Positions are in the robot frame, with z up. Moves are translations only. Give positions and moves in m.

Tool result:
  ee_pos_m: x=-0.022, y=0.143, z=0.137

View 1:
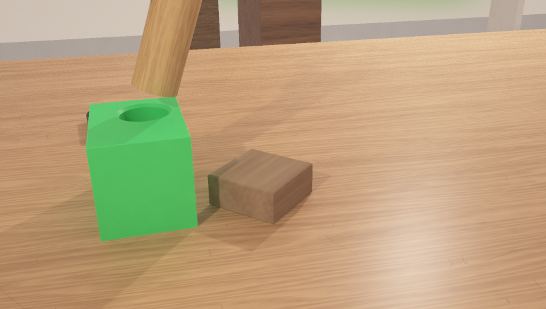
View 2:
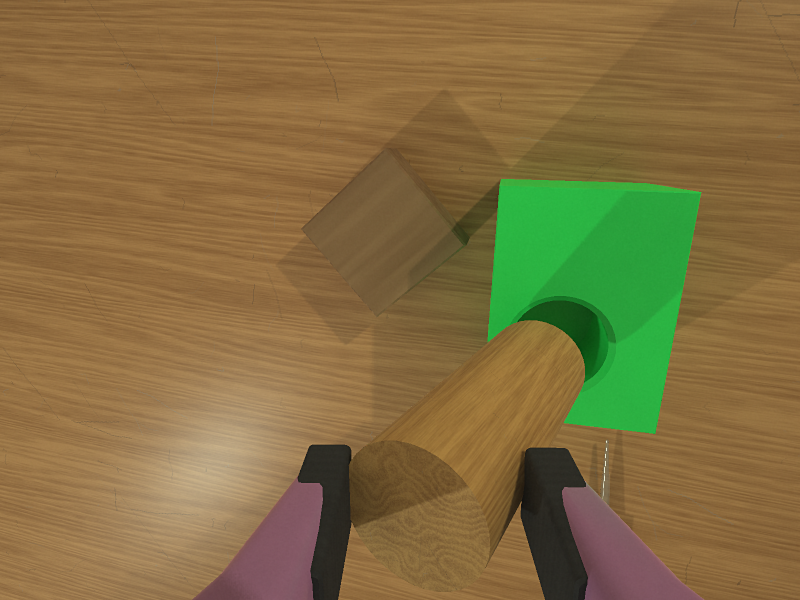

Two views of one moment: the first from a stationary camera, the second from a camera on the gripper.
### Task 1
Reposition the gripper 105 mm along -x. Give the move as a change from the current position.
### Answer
x=-0.105, y=0.000, z=0.000
